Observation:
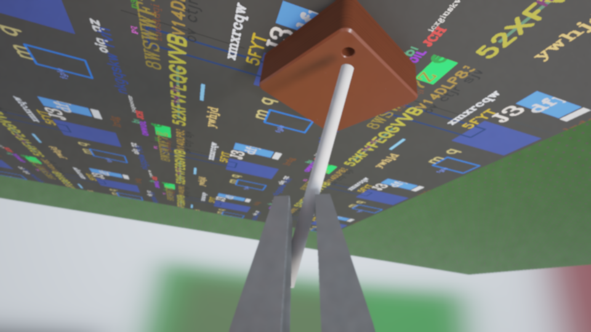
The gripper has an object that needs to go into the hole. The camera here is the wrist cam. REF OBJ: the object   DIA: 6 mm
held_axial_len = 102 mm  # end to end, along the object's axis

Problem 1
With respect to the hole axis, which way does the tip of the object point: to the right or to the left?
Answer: Right
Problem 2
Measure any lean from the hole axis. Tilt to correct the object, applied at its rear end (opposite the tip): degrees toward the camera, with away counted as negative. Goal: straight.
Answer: 9°
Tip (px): (347, 67)
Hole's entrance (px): (348, 52)
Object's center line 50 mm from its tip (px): (320, 165)
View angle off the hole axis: 46°
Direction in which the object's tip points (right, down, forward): [0.28, -0.93, 0.23]
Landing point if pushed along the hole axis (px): (348, 51)
